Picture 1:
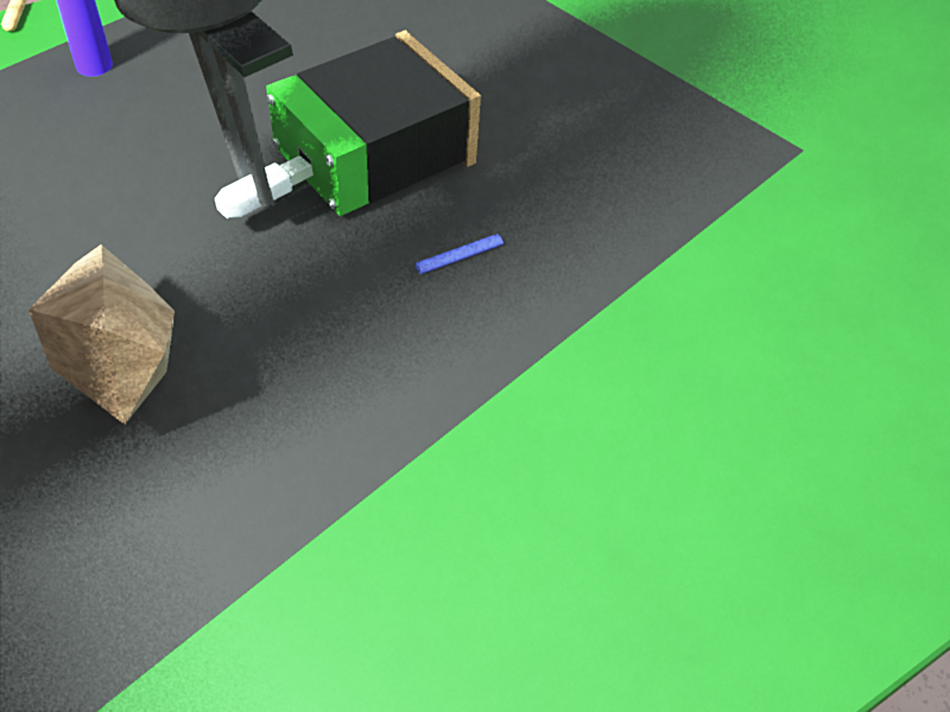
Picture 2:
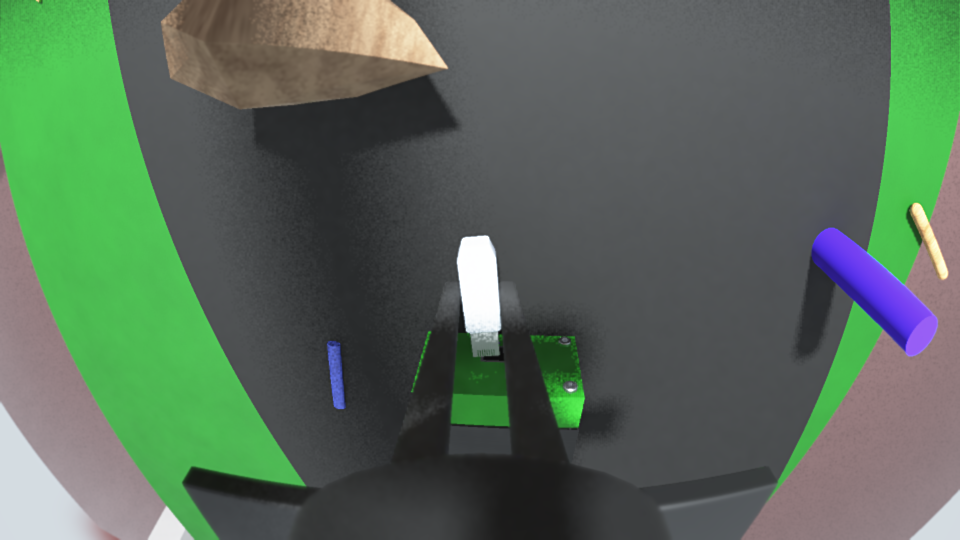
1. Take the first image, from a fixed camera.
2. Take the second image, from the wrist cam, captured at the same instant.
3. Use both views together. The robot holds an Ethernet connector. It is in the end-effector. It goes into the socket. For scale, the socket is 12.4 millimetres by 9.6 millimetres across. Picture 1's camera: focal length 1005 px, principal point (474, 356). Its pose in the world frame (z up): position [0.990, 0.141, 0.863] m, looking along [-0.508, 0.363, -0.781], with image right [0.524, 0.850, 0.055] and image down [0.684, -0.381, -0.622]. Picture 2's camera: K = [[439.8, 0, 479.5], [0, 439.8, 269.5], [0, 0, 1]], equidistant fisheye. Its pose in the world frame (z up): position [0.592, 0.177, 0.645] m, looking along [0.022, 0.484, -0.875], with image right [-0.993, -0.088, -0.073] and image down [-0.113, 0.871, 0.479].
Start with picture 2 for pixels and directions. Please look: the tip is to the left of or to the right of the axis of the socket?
left
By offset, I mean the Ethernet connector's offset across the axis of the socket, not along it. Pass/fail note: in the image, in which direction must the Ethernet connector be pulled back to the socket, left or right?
Right
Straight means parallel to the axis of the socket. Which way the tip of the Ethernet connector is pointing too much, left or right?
It points too much to the right.
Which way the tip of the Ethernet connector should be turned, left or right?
It should be turned to the left.
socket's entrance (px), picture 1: (305, 159)
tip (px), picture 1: (306, 165)
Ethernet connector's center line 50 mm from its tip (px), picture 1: (228, 204)
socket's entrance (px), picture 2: (497, 355)
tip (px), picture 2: (486, 351)
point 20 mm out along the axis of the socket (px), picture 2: (497, 319)
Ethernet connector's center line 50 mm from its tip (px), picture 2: (476, 251)
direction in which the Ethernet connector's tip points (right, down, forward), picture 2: [0.09, 0.88, 0.47]
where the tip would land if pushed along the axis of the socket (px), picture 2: (486, 355)
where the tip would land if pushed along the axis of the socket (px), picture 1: (309, 164)
